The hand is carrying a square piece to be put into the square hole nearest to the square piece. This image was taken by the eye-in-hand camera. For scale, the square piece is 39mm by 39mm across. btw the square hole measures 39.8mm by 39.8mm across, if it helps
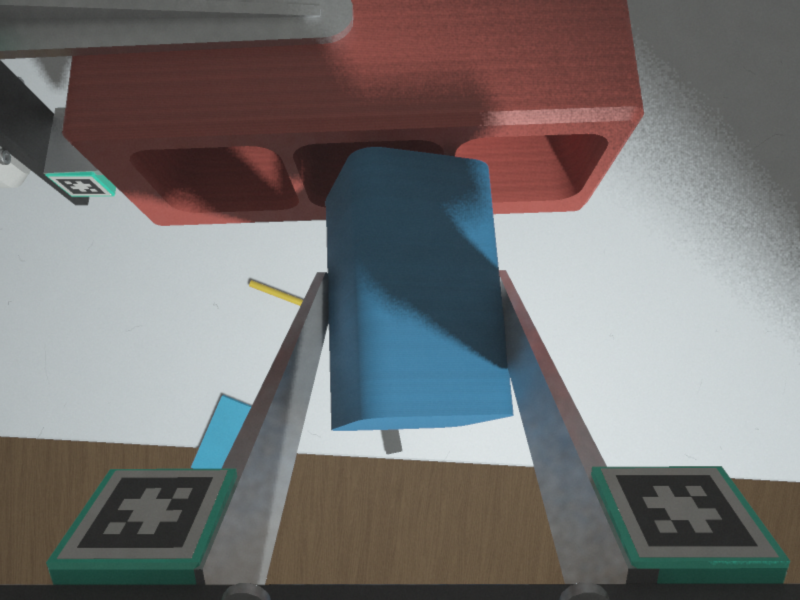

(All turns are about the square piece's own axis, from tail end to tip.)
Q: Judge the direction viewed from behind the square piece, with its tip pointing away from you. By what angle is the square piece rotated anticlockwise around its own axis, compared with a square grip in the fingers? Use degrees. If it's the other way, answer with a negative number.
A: -20
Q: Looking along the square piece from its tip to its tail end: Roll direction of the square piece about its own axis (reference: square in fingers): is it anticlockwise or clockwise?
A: anticlockwise
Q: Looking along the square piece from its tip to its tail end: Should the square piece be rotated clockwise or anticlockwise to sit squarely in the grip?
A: clockwise
